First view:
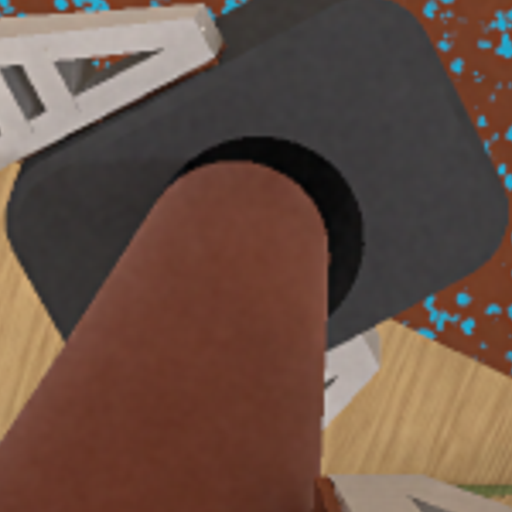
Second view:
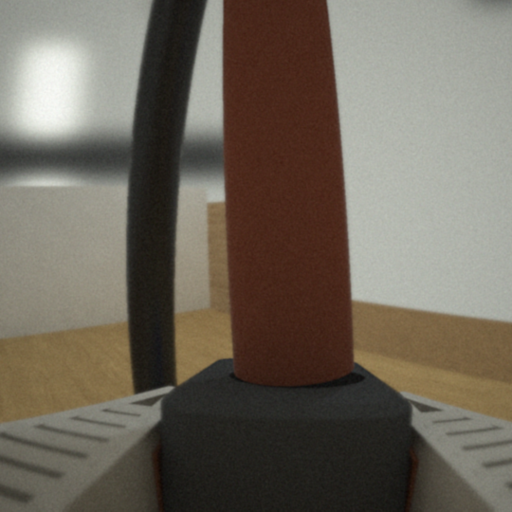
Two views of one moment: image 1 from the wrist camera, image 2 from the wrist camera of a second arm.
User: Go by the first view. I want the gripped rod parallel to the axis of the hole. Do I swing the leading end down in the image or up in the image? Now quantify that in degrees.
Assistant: 0°

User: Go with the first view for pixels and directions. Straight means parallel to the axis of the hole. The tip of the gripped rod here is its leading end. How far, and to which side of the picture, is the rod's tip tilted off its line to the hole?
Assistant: 8° to the right

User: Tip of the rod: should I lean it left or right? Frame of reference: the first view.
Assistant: Left.

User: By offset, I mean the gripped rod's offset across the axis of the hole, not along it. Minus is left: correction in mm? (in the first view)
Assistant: 2.6 mm

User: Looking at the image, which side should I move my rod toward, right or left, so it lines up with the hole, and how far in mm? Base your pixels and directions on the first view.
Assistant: Right, 2.6 mm

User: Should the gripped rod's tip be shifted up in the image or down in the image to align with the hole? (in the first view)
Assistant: up

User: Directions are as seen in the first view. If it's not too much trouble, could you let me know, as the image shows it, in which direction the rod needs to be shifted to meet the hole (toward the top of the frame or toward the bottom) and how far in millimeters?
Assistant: Toward the top of the frame, 0.7 mm
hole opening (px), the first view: (256, 243)
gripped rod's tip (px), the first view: (234, 253)
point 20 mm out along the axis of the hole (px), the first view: (274, 287)
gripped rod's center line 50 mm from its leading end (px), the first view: (190, 392)
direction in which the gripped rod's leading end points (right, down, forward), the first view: [0.15, 0.00, 0.99]
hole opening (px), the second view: (297, 376)
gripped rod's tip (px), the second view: (294, 368)
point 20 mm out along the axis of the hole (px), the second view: (299, 268)
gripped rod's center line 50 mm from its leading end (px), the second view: (279, 92)
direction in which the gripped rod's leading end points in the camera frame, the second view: [0.05, 1.00, -0.06]
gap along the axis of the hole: 1.9 mm
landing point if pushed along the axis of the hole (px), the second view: (293, 378)
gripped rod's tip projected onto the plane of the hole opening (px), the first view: (233, 249)

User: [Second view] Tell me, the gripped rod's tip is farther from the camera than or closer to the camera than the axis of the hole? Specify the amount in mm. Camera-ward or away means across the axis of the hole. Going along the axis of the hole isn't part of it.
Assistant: closer, 2.7 mm

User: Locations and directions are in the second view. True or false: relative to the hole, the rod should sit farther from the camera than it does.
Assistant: True
